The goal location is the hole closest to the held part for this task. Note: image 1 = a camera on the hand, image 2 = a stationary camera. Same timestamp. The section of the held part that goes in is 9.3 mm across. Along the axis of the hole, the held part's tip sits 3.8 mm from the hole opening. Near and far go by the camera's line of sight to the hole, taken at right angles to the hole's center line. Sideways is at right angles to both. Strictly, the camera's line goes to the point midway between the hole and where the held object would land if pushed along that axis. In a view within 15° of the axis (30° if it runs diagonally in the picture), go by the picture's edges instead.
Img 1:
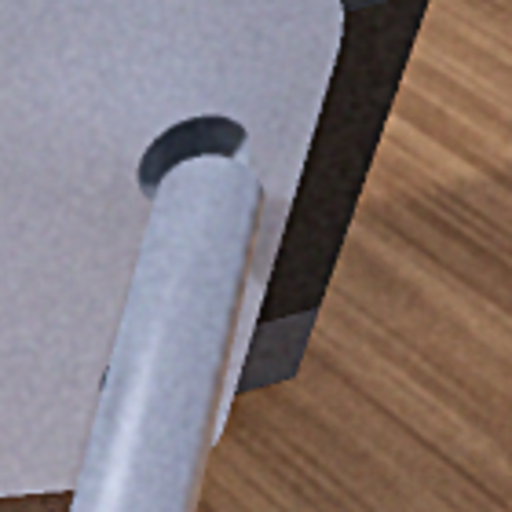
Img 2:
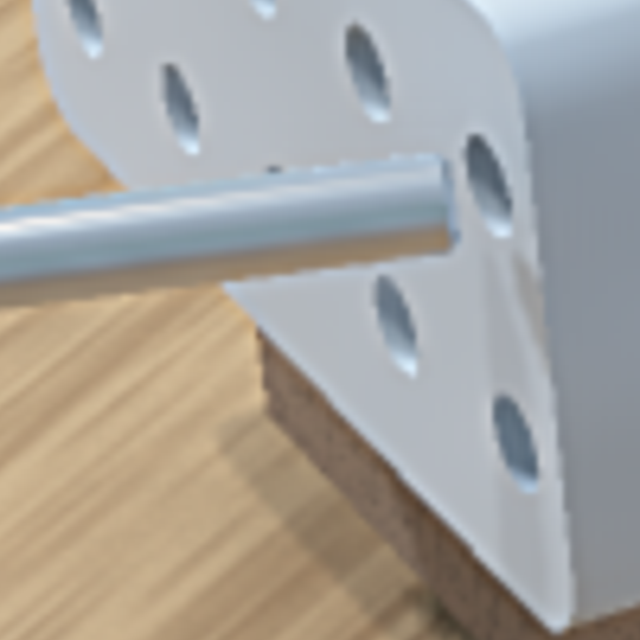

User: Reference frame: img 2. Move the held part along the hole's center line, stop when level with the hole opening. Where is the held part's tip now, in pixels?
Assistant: [492, 190]

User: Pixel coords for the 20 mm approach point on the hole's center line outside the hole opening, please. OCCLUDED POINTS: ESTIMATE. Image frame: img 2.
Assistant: [288, 246]

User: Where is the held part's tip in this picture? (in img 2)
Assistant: [454, 201]

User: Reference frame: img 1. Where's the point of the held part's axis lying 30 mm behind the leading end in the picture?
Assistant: [146, 454]

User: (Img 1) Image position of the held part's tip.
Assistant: [211, 193]

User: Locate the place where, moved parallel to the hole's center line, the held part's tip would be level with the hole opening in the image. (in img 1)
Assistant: [203, 163]

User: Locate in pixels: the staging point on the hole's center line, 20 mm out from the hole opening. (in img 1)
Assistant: [237, 329]

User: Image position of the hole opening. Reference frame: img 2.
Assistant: [488, 185]

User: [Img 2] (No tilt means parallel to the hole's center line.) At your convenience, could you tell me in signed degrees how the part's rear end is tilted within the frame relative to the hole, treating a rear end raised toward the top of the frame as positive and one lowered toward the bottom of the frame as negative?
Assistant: +9.8°

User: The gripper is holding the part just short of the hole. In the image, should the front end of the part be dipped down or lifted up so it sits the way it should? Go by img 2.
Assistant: up

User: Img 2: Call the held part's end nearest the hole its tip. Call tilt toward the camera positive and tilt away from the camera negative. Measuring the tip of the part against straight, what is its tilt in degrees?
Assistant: +17.7°

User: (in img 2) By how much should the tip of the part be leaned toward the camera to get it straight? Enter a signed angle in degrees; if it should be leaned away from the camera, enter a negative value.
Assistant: -17.7°

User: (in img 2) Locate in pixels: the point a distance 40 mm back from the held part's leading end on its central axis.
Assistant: [17, 257]

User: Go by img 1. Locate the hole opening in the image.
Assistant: [193, 163]

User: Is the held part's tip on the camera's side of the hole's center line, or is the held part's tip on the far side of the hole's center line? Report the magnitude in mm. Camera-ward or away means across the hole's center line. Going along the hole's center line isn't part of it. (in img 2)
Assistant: camera's side, 1 mm

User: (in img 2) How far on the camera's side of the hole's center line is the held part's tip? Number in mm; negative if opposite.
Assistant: 1
